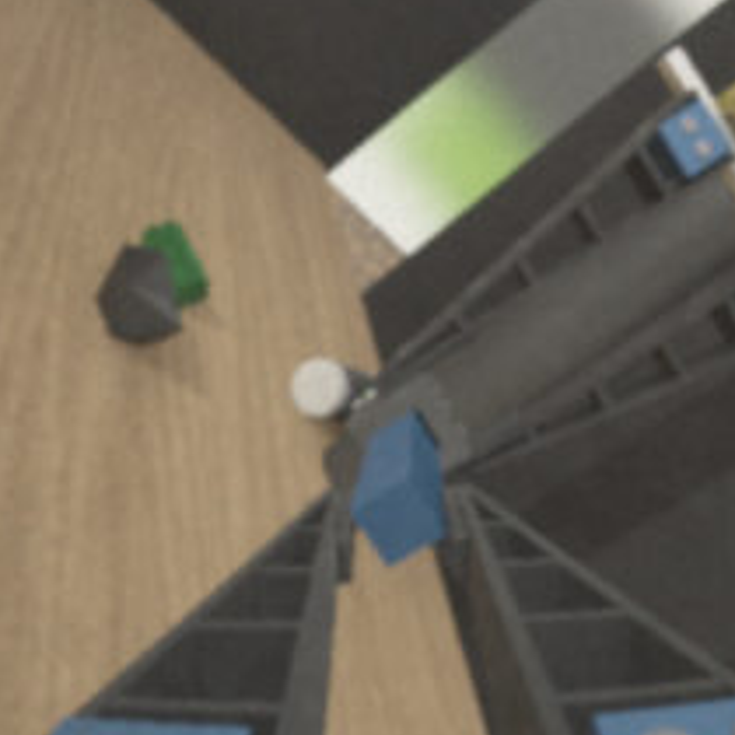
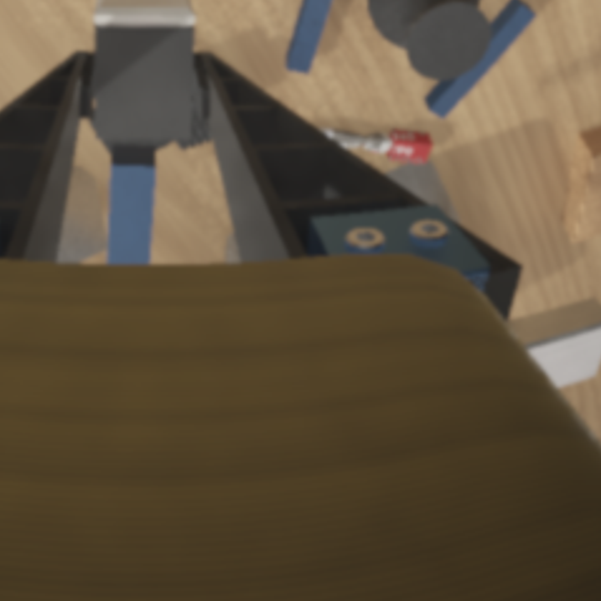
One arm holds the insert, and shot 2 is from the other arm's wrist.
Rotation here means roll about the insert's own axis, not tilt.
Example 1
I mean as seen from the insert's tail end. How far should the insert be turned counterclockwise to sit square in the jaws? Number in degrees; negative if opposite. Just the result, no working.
-31

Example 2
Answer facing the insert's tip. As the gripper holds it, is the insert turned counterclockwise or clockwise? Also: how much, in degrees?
Clockwise, 31°

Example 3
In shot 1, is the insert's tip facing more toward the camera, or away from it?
Away
